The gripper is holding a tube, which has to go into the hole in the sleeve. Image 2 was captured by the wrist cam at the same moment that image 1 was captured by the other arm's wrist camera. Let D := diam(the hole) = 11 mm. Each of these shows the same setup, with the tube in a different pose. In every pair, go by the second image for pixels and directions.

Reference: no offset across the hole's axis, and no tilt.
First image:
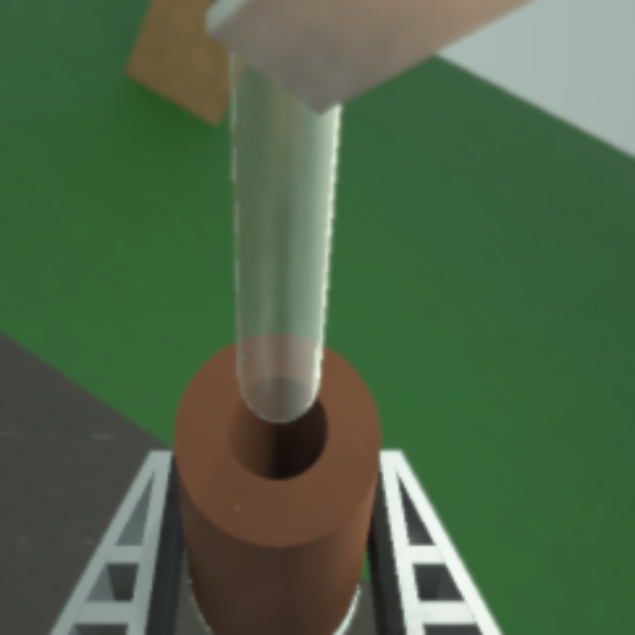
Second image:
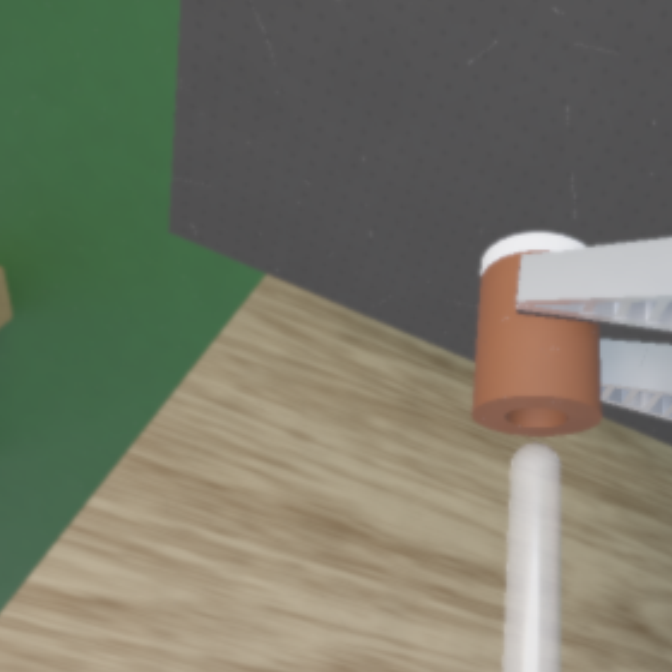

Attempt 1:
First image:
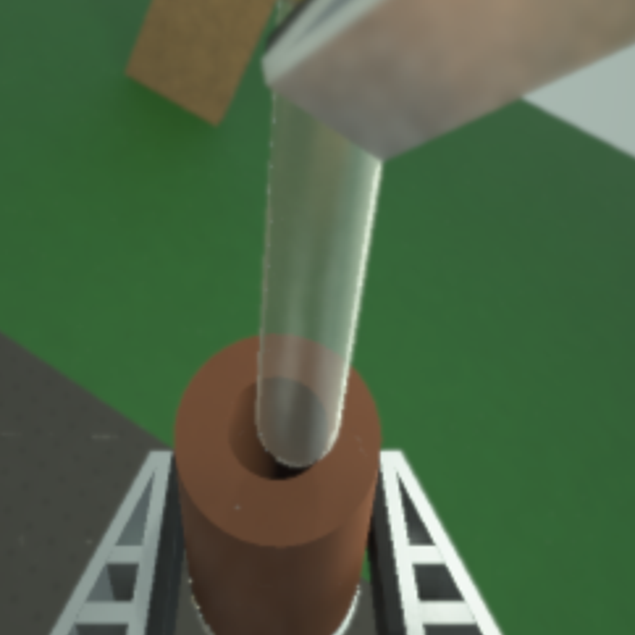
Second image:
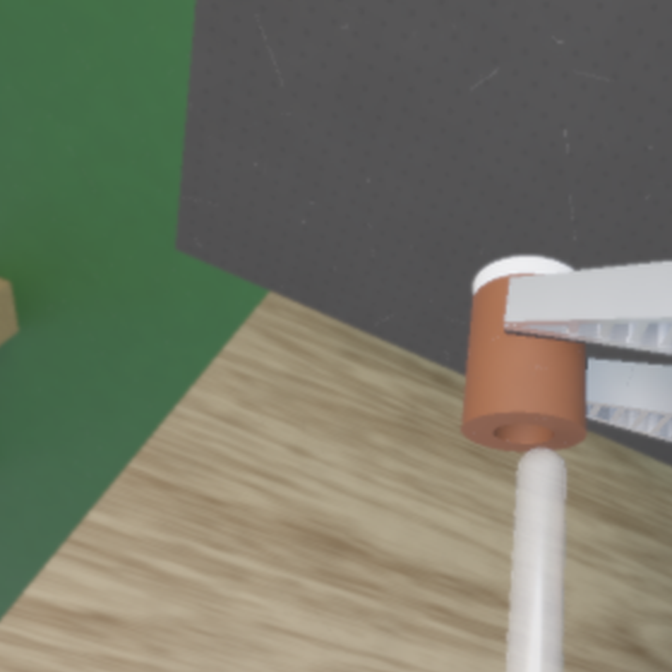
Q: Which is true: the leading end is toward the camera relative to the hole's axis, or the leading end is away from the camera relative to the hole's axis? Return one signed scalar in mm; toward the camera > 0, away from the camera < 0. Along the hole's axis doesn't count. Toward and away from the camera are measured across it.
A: 1

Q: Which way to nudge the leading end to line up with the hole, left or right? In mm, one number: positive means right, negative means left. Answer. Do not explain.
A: -3

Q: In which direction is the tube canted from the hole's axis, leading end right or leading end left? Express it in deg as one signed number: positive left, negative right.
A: -1

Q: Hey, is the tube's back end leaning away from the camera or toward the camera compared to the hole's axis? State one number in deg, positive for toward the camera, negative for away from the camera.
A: 2
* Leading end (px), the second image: (542, 449)

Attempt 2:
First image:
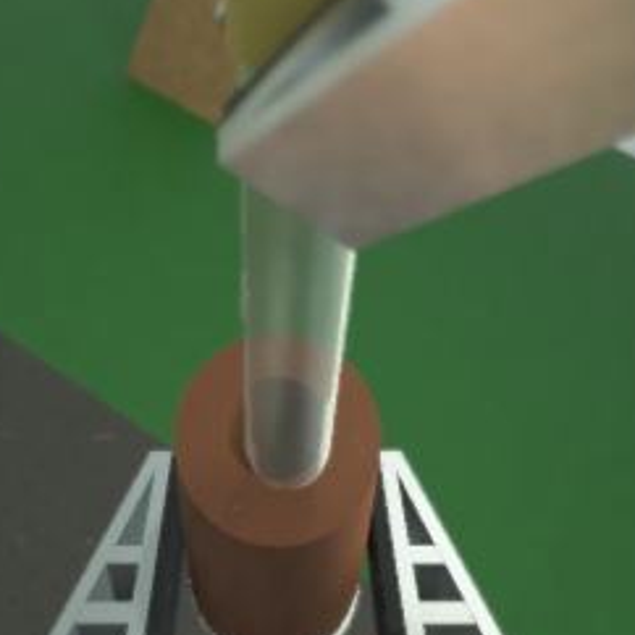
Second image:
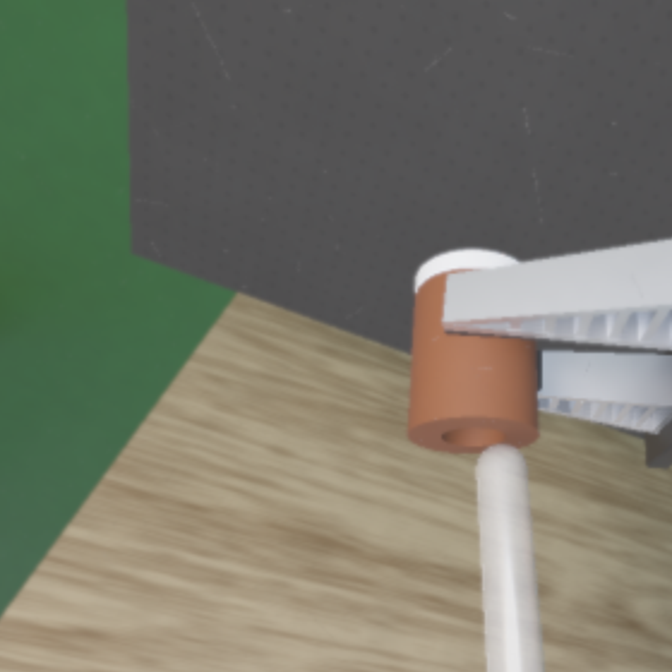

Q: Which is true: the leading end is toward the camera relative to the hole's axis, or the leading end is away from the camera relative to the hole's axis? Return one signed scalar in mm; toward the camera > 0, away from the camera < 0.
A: 1

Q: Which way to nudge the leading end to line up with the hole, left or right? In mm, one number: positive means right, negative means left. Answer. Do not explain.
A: -4

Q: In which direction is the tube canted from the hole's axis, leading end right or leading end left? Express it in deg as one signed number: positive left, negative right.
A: 4

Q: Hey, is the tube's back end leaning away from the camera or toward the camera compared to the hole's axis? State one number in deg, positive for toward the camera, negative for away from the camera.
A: 0
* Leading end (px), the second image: (499, 445)
